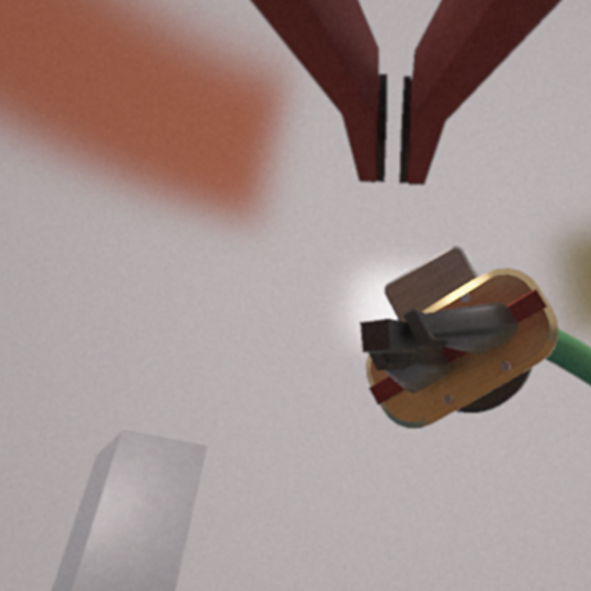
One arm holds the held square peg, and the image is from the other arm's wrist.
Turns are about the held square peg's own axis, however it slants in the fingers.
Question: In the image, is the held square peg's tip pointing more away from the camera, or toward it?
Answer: toward

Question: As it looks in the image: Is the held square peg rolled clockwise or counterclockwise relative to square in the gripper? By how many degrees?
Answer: 23 deg clockwise

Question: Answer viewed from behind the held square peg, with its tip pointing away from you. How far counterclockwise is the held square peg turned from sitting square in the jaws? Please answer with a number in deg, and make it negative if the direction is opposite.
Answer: 23

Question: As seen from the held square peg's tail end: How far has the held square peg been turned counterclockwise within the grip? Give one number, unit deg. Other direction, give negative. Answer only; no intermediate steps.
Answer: 23
